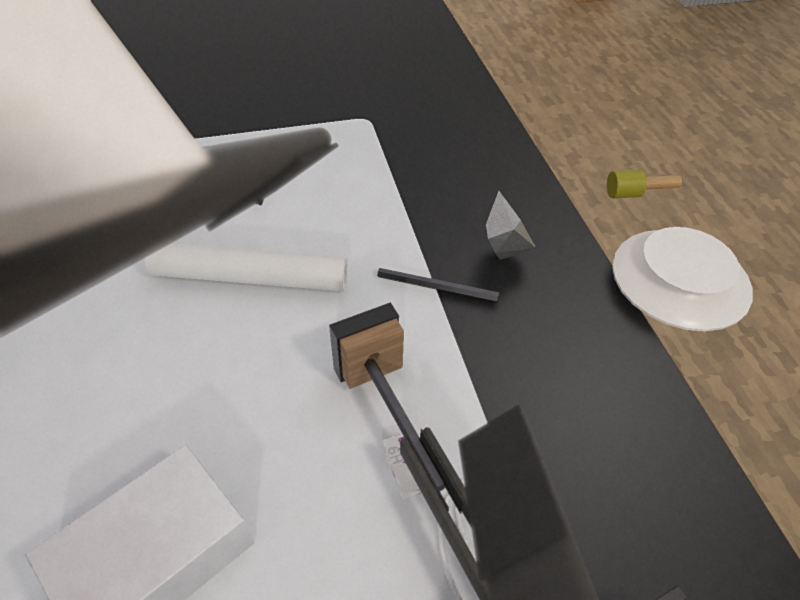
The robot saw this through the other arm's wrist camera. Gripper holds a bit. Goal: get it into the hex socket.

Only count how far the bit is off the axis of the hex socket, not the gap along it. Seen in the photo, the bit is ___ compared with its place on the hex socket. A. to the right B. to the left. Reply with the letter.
B
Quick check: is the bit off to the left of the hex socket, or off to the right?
It's off to the left.
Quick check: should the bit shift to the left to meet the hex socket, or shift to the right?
It should shift to the right.
